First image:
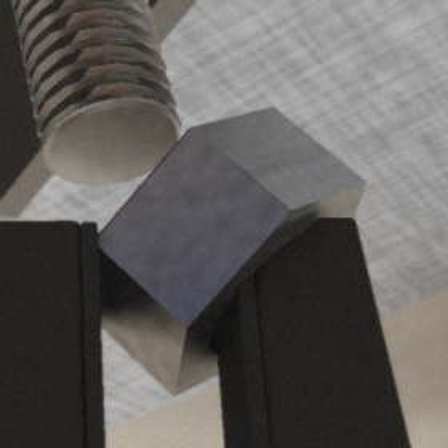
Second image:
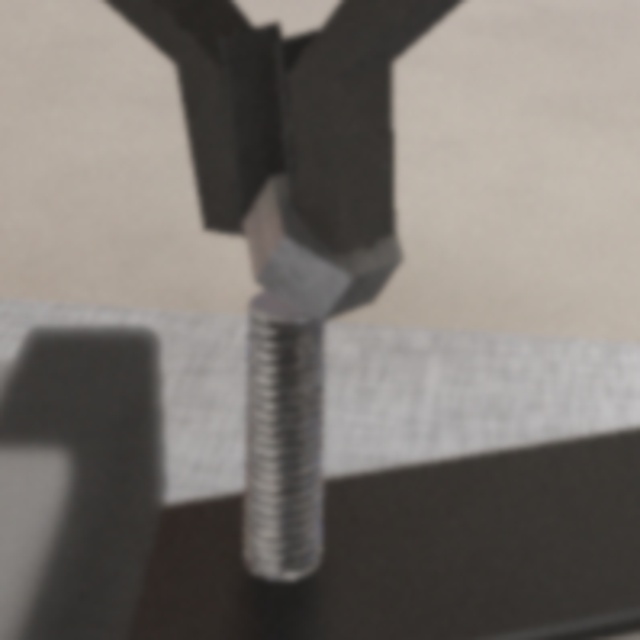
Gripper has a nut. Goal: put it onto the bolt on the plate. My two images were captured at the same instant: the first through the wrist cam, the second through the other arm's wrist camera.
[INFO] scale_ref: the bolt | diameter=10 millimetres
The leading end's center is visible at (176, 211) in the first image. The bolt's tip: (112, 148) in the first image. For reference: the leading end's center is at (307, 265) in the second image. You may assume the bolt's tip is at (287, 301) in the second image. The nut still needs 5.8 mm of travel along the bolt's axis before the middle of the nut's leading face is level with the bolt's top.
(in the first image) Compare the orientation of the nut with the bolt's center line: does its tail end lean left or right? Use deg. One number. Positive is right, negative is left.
32

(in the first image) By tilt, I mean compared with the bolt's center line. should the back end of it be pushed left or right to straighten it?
left

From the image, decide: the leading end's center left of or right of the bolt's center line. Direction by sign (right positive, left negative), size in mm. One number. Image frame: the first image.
3

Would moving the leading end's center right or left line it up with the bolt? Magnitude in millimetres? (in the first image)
3 mm left
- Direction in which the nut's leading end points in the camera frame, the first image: [-0.66, -0.66, 0.35]
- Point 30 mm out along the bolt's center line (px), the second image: (291, 67)
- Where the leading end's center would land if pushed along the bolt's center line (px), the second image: (306, 309)
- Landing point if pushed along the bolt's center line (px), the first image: (159, 141)
